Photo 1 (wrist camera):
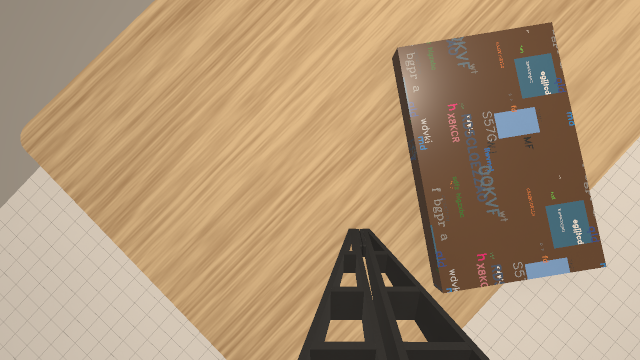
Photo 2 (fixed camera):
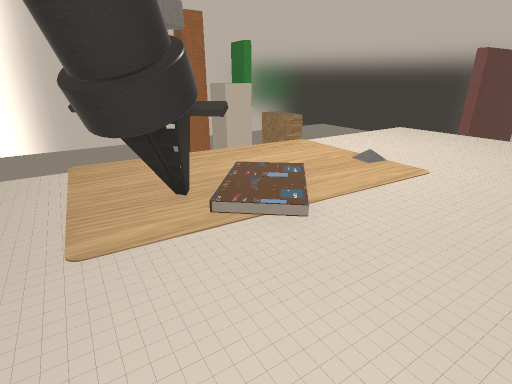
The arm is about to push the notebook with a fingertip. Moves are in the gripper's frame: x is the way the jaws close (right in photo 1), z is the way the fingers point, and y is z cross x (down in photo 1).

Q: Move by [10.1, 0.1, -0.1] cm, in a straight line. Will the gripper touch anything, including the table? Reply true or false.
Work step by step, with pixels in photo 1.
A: Path of the gripper's tip: [358, 234] to [547, 236]
Height above the table: 0.4 cm to 0.4 cm
After 3.0 cm, a finger hits the notebook at [432, 234].
Answer: true

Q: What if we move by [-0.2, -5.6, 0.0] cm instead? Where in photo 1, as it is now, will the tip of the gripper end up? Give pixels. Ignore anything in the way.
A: [359, 131]
